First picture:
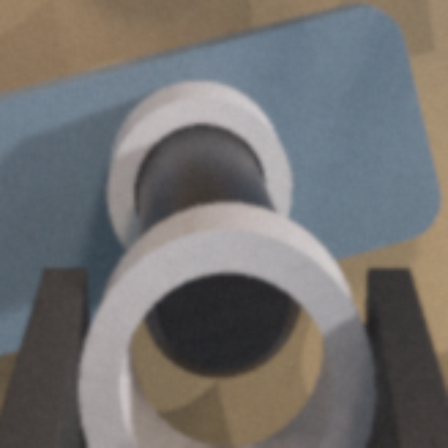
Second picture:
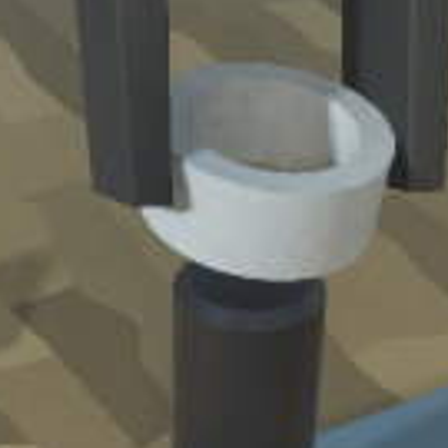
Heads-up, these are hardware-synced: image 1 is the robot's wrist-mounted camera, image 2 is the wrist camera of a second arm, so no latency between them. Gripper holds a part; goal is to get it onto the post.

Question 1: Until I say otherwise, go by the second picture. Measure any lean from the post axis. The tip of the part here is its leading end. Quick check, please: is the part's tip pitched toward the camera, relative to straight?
No

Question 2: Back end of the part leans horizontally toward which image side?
Right

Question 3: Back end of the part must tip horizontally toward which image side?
Left

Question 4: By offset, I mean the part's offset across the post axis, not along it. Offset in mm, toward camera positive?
-0.8 mm
